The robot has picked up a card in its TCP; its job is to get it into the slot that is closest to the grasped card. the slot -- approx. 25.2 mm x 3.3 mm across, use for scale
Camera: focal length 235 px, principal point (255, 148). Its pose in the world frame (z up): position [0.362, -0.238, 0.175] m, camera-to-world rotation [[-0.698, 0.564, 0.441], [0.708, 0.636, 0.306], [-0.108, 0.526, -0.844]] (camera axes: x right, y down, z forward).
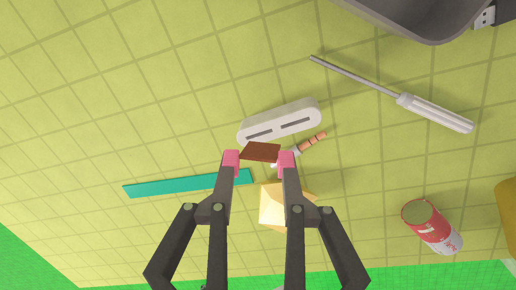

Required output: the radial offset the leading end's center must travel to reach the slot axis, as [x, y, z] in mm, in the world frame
[11.4, 1.1, 0.0]

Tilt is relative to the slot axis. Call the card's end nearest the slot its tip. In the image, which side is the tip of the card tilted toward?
Right

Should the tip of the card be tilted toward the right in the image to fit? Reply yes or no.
no

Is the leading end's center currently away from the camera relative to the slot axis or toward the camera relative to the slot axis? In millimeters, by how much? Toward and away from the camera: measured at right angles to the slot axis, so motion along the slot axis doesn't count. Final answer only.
Toward, 10 mm

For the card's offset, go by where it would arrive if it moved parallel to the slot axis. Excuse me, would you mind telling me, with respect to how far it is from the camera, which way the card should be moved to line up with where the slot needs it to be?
Farther from the camera

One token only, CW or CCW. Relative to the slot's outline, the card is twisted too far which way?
CW

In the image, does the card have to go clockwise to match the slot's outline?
No.

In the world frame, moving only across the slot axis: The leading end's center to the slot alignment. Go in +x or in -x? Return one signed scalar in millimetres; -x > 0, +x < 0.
-11

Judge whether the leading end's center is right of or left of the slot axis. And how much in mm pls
Right, 6 mm

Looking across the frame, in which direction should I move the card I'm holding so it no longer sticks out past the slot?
To the left.

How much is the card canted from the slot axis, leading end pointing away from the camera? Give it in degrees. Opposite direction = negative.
11

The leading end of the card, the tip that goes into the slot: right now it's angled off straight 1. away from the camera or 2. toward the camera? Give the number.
1

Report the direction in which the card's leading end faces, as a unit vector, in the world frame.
[0.09, 0.21, -0.97]

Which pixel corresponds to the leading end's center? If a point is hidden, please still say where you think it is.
(264, 143)

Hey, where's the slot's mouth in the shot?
(259, 134)

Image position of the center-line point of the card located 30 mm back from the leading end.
(257, 158)

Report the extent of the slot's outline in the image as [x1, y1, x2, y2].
[245, 128, 273, 140]

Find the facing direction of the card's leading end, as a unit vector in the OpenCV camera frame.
[0.19, -0.33, 0.92]

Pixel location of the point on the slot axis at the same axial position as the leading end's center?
(255, 153)

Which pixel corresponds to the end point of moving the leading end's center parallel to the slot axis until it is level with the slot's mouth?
(267, 125)
